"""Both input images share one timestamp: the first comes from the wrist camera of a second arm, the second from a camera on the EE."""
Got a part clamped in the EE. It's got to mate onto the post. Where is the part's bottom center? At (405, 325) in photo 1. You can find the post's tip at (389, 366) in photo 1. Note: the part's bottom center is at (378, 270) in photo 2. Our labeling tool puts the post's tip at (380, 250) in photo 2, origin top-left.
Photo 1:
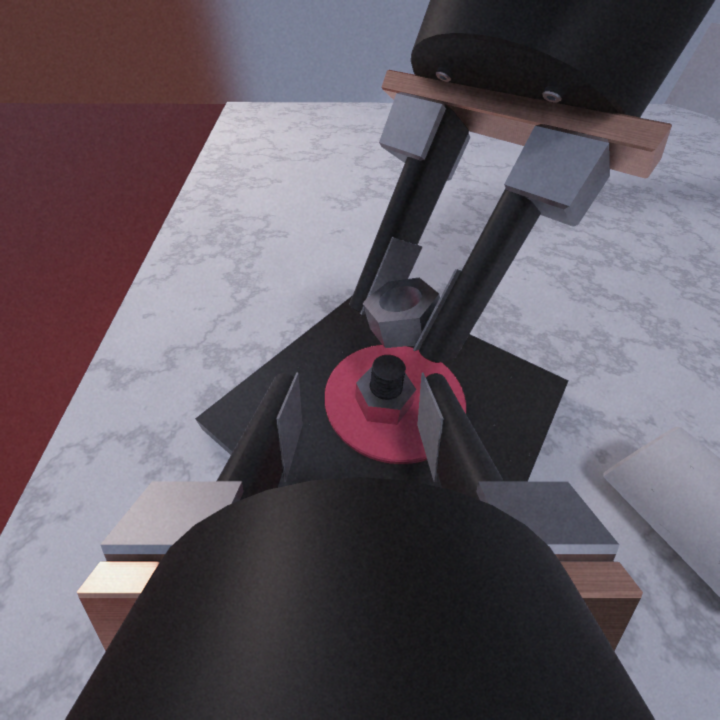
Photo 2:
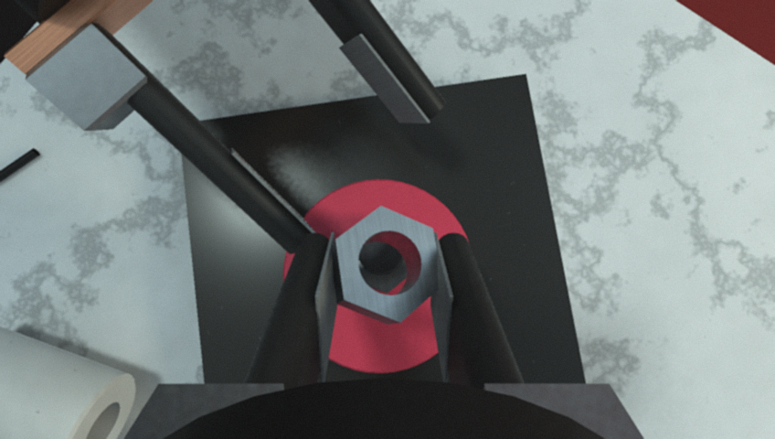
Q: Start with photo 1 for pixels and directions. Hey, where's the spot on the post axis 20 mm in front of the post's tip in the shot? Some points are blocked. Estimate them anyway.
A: (393, 334)
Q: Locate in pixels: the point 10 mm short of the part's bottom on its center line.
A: (401, 306)
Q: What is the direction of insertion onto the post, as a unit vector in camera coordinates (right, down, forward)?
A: [-0.03, 0.66, 0.75]
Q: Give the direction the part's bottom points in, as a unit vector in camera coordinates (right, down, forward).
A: [0.24, 0.68, 0.69]
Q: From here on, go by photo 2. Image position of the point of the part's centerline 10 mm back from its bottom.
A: (387, 264)
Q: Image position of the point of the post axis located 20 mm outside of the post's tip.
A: (380, 248)
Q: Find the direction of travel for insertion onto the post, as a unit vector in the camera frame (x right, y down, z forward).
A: [0.00, 0.12, 0.99]
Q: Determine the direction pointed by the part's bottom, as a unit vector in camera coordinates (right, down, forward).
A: [-0.23, 0.26, 0.94]
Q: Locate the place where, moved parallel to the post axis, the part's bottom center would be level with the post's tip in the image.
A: (379, 270)
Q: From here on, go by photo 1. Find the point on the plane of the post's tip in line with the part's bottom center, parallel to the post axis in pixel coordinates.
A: (398, 359)
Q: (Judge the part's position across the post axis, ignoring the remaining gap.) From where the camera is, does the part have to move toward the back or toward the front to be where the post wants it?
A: front
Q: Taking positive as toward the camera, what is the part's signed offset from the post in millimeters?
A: -4.9 mm
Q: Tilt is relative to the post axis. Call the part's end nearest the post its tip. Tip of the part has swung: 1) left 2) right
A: 2
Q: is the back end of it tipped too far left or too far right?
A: left
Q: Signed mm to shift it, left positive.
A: 3.9 mm
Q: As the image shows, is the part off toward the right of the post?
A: Yes
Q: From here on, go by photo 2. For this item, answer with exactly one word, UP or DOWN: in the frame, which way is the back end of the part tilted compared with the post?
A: UP
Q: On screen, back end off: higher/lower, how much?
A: Higher, 9°
